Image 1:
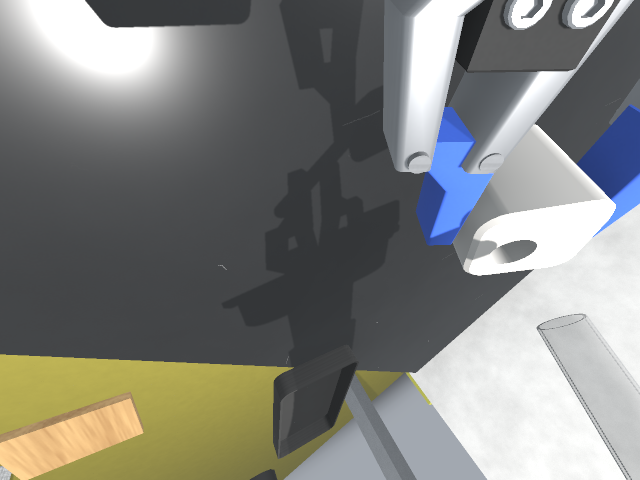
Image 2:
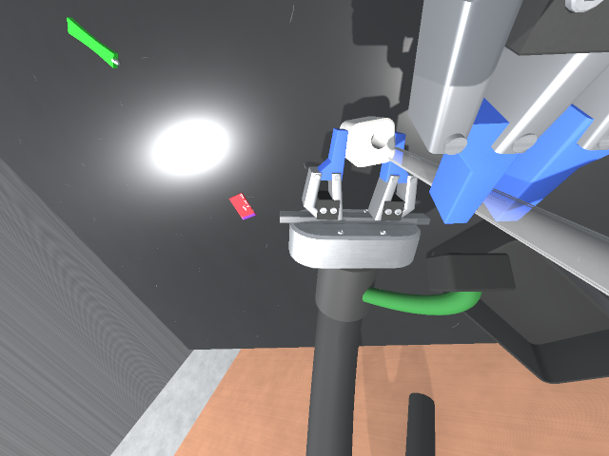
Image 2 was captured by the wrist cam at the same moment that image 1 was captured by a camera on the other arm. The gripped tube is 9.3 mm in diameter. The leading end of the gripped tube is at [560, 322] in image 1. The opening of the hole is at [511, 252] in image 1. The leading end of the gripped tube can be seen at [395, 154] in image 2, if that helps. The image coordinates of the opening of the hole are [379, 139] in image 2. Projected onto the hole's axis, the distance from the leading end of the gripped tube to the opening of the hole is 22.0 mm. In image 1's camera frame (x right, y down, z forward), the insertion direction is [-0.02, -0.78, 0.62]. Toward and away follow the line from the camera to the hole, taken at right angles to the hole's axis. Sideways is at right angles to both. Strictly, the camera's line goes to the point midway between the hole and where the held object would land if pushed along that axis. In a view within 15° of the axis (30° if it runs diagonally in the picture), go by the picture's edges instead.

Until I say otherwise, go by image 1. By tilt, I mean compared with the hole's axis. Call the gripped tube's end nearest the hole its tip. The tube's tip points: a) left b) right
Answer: a
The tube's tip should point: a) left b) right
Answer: b
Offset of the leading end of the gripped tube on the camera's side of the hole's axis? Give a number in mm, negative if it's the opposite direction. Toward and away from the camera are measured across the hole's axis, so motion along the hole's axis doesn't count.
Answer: 6.8
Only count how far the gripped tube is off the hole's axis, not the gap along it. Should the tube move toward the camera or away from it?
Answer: away
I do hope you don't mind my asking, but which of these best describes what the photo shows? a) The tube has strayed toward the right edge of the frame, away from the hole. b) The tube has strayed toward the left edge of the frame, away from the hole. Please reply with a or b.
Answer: a
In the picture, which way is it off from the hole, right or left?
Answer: right
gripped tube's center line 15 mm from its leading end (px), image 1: [615, 404]
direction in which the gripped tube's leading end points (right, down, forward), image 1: [-0.09, -0.77, 0.63]
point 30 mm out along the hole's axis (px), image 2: [398, 146]
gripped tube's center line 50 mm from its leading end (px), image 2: [434, 175]
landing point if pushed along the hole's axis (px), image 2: [382, 149]
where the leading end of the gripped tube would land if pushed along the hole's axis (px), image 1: [512, 239]
